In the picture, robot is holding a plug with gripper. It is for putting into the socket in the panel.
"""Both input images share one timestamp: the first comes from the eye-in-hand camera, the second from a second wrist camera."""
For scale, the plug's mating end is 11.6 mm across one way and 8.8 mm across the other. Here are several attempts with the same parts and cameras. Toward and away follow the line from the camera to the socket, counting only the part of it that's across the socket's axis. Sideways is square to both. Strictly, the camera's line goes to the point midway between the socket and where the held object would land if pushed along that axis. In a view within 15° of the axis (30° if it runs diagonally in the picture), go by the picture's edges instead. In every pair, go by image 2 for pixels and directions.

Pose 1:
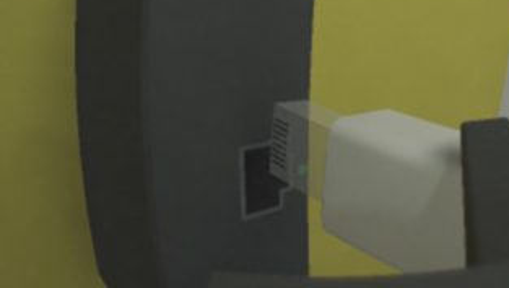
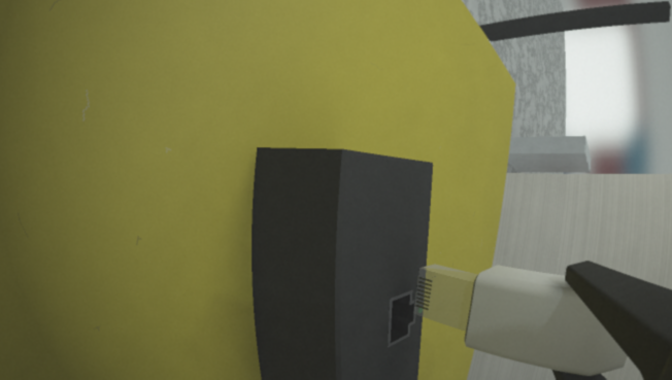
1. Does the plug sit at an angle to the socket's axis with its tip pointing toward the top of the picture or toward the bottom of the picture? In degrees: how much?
2° up
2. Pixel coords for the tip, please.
(423, 288)
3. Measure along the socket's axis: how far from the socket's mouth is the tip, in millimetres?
6 mm

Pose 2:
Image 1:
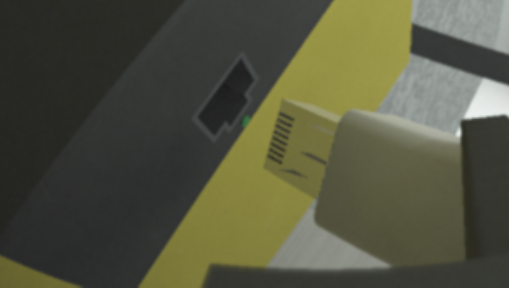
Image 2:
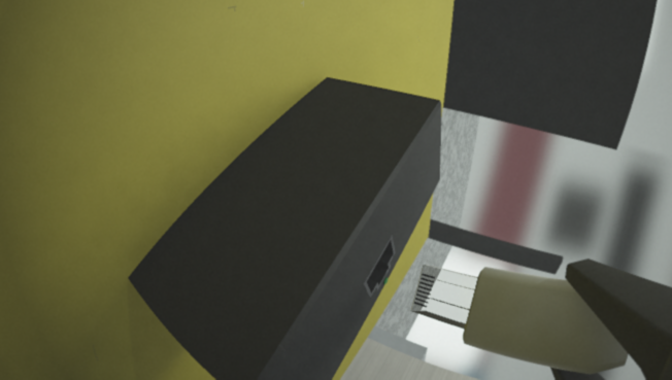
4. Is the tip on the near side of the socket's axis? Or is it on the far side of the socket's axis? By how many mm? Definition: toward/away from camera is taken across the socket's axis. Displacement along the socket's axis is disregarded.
3 mm to the far side
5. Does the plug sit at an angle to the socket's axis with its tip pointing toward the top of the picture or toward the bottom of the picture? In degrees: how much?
2° down
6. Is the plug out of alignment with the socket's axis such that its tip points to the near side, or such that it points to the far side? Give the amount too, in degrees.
21° to the far side
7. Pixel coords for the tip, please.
(423, 288)
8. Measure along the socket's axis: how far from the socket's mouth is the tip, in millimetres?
11 mm

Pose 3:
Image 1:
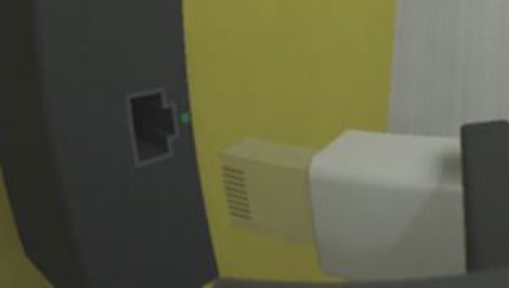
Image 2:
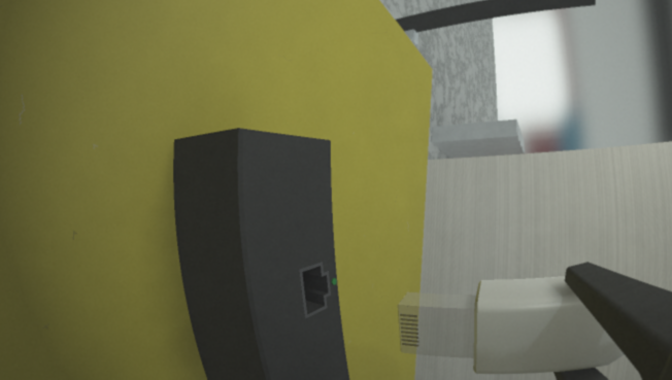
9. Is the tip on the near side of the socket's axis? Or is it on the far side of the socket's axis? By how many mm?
5 mm to the near side
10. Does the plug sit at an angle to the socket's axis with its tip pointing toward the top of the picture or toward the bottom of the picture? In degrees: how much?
4° down
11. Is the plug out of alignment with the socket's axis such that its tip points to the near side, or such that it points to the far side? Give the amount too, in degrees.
8° to the near side
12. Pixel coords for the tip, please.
(403, 322)
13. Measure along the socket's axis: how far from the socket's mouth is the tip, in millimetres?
30 mm

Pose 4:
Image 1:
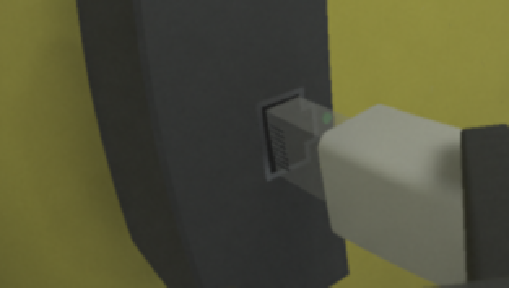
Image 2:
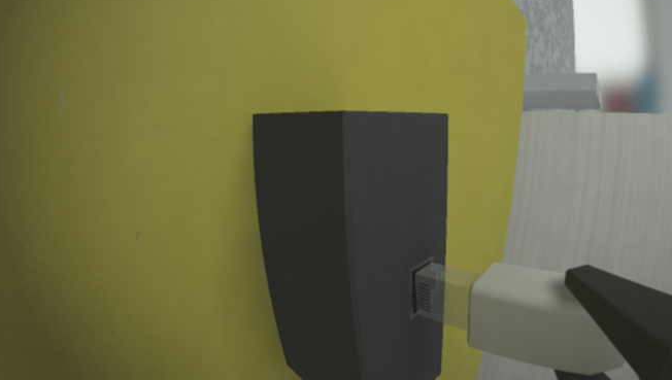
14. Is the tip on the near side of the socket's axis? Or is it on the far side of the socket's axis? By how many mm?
0 mm
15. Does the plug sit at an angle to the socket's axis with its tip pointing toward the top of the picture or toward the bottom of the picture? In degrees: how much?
2° down
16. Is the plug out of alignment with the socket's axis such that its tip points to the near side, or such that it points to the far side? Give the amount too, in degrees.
0°
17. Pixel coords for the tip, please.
(423, 288)
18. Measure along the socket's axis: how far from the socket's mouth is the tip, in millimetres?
0 mm

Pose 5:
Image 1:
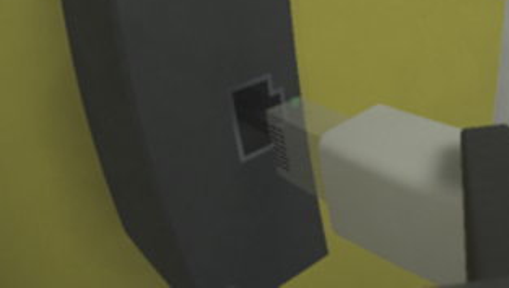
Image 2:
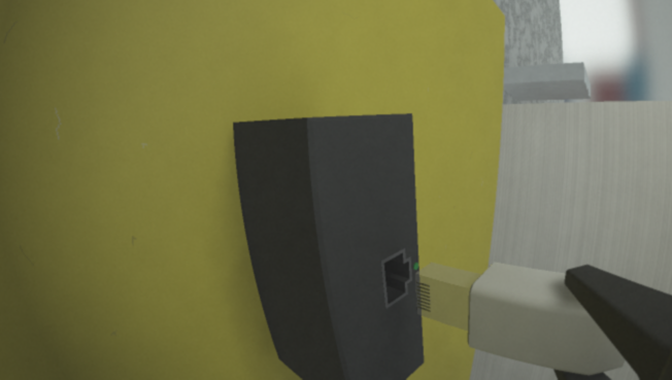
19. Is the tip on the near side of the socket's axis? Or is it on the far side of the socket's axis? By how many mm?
0 mm
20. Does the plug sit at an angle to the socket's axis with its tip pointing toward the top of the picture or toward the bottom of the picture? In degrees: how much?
0°
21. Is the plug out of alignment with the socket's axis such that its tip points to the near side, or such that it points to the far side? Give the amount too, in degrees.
0°
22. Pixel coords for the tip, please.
(423, 288)
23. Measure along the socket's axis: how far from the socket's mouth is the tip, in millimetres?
9 mm

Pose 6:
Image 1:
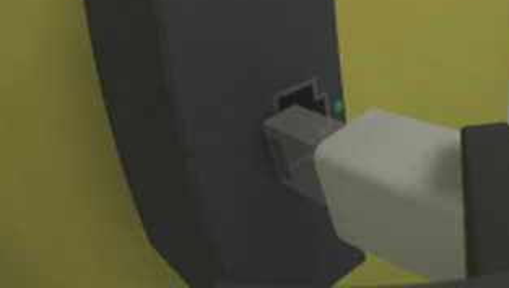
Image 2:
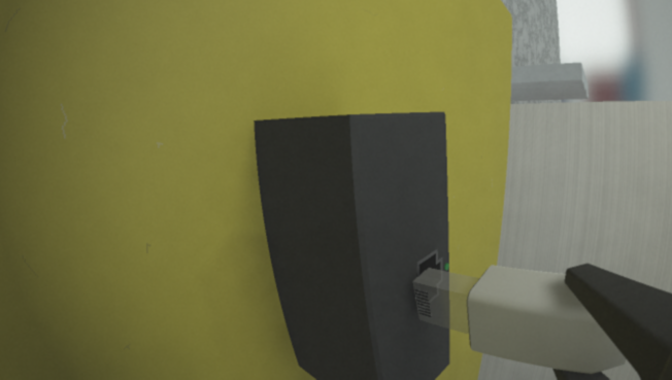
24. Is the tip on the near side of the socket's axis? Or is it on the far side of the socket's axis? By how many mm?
2 mm to the near side
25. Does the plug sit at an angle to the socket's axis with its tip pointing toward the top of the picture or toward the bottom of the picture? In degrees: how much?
2° down
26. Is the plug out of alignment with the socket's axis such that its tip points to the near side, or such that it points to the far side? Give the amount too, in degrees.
1° to the far side
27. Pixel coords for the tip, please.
(423, 293)
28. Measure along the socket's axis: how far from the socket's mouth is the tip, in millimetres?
1 mm
